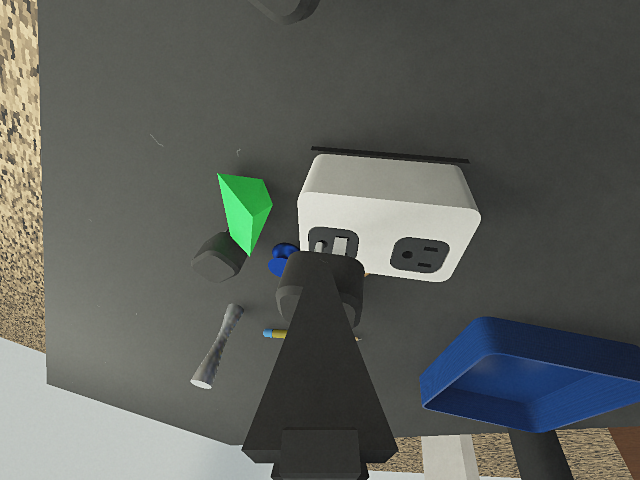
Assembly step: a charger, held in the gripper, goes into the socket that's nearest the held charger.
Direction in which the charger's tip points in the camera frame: [0.17, -0.68, 0.72]
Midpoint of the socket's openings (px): [332, 245]
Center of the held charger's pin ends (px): [331, 246]
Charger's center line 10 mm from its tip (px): [328, 259]
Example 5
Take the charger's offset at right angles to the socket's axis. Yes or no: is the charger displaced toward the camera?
Yes
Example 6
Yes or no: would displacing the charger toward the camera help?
No
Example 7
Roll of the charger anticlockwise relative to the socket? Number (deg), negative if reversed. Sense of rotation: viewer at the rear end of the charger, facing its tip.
0
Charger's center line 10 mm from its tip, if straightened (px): [328, 259]
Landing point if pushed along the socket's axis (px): [332, 237]
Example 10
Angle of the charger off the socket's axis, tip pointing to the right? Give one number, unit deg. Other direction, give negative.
0
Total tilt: 0 deg
